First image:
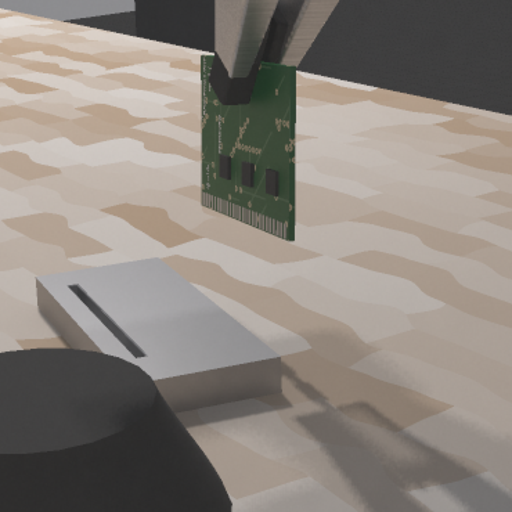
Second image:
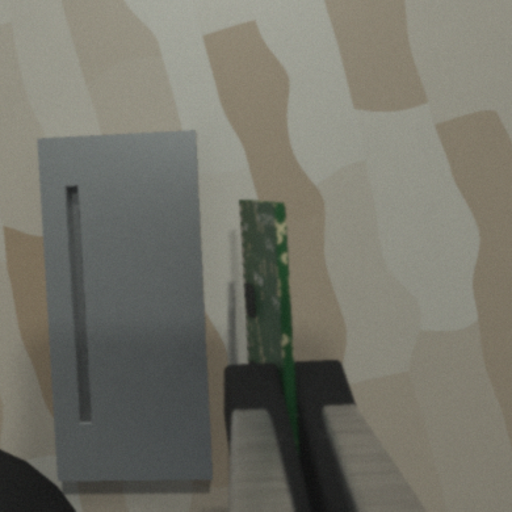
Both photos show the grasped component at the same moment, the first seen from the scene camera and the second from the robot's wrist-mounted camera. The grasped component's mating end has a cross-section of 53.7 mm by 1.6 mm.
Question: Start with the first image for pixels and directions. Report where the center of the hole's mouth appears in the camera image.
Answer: [104, 318]
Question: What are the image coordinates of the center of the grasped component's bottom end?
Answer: [244, 222]
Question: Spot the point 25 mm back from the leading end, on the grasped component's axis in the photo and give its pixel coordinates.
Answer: [244, 123]
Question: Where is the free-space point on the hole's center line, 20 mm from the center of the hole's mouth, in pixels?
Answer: [99, 241]
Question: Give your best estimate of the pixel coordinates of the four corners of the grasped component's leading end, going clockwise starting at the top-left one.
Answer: [202, 206], [207, 205], [293, 240], [287, 241]
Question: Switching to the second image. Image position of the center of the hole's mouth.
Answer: [78, 305]
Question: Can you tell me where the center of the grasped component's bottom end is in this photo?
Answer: [250, 336]
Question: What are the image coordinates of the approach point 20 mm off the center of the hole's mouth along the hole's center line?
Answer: [59, 331]
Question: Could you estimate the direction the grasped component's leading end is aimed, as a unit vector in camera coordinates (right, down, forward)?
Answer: [0.01, 0.05, 1.00]
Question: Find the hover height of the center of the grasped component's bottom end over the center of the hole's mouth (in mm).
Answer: 19.9 mm
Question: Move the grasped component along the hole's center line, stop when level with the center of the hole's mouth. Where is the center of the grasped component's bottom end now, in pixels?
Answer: [244, 309]
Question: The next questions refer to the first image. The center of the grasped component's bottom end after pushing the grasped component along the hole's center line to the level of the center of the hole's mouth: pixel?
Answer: [247, 296]
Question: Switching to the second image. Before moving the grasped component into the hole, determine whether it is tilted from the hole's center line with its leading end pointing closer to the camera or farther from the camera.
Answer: farther
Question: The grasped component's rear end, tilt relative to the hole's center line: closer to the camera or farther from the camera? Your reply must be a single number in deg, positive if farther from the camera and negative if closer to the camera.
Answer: -6
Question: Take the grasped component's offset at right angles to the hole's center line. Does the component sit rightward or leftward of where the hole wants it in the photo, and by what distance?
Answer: Rightward, 36.7 mm
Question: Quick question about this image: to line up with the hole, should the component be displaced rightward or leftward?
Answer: It should be displaced leftward.
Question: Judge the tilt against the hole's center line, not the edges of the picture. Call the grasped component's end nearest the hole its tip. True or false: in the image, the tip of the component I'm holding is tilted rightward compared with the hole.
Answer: False
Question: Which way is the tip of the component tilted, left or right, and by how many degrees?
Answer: Left, 3 degrees
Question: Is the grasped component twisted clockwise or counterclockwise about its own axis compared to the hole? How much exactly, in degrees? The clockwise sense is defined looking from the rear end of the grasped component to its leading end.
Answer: 0°
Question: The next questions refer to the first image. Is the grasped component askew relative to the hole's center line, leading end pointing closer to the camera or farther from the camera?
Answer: closer
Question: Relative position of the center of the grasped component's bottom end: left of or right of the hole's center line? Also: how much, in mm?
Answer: right, 36.1 mm
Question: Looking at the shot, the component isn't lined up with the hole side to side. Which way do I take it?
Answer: Left
